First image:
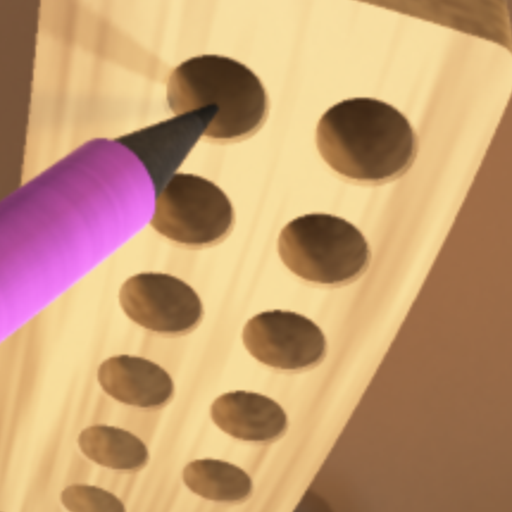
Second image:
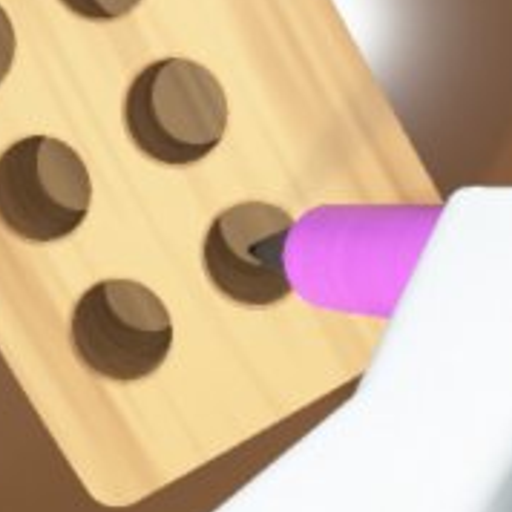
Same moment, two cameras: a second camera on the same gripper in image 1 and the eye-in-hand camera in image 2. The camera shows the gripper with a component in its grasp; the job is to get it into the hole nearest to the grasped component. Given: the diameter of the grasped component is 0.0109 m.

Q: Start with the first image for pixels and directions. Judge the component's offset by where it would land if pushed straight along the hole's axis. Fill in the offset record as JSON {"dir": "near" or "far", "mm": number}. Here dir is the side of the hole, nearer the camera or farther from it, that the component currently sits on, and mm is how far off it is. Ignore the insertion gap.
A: {"dir": "far", "mm": 0.8}
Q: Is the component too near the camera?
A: No
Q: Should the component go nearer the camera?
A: Yes
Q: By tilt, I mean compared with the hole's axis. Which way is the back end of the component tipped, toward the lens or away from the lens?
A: Toward the lens
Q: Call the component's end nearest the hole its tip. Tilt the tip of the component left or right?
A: Left
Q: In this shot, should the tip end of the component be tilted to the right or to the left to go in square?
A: It should be tilted to the left.
